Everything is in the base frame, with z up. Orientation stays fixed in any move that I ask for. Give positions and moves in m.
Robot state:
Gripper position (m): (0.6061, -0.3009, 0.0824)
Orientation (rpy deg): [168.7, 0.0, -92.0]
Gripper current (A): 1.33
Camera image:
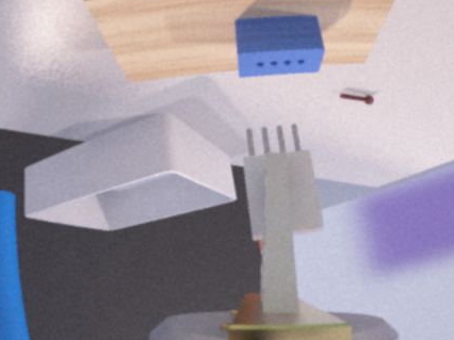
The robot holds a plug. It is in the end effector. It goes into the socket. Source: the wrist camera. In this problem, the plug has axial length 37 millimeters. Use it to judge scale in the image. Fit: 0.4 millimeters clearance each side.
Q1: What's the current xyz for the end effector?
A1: (0.6061, -0.3009, 0.0824)
